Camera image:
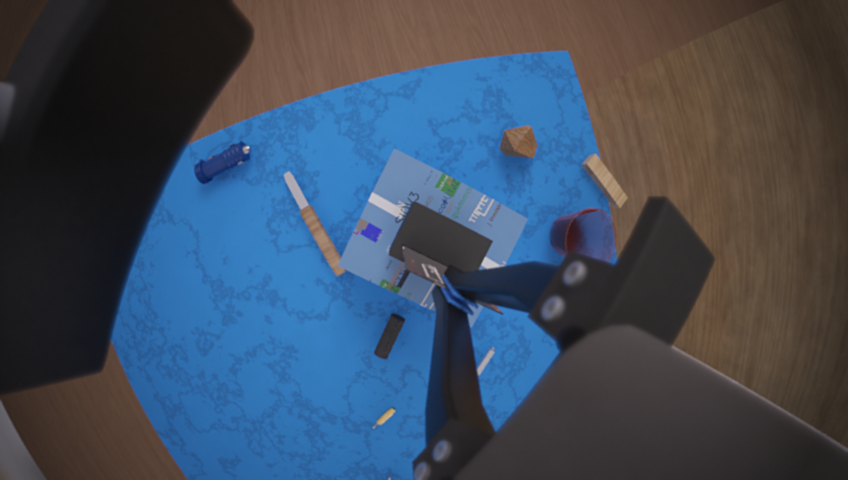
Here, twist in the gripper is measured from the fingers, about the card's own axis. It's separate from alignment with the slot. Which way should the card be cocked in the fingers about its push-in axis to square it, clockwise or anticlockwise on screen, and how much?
clockwise, 6°

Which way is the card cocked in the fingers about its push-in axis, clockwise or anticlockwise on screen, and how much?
anticlockwise, 6°
